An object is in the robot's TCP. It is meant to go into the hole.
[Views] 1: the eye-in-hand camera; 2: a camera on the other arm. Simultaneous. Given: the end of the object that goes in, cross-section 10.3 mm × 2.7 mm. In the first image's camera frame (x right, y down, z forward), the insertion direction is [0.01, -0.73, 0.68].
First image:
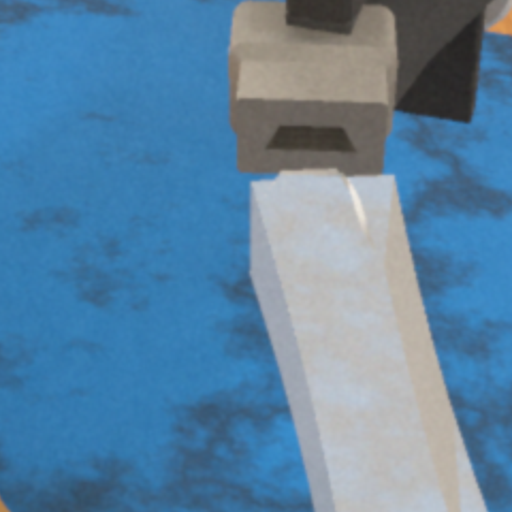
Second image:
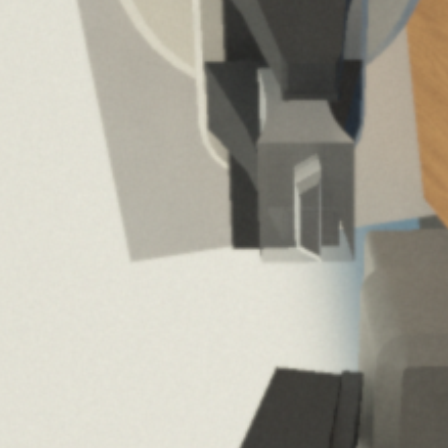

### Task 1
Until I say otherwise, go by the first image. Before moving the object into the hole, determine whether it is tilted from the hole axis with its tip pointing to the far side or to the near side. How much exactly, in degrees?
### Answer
Near side, 2 degrees
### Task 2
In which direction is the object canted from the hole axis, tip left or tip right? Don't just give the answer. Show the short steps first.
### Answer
Tip at [307, 178]
30 mm back along its center line: [358, 371]
If it were straight, that would be at [303, 365]
The difference has a component of 55.4 px right
At about 11.41 px/mm, that's 55.4 / 11.41 = 4.9 mm
Its rear end leans asin(4.9 / 30) = 9° that way, so its tip points left
Answer: Left
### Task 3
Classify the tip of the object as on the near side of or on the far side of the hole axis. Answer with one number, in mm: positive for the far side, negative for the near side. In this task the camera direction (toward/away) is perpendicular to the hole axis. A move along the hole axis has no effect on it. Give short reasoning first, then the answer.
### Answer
The first image: tip at [307, 178], hole at [311, 138]
The second image: tip at [309, 220], hole at [415, 319]
Let g be the gap along the axis, d the offset away from the first image's camera, and s the offset to the right in the first image
s ≈ -0.3 mm
In the first image it looks 4.0 mm out along the axis: 0.5 g + 0.87 d = 4.0
In the second image it looks 13.4 mm out along the axis: 0.48 g - 0.28 d - 0.83 s = 13.4
Solving: g = 22.5 mm, d = -8.3 mm
Answer: -8.3
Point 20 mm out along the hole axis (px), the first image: [309, 233]
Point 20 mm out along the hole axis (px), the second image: [389, 232]
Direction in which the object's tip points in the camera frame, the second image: [0.10, 0.35, -0.93]
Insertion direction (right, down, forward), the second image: [0.12, 0.50, -0.86]
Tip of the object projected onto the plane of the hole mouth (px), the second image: [325, 317]
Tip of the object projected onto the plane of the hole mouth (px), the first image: [310, 72]
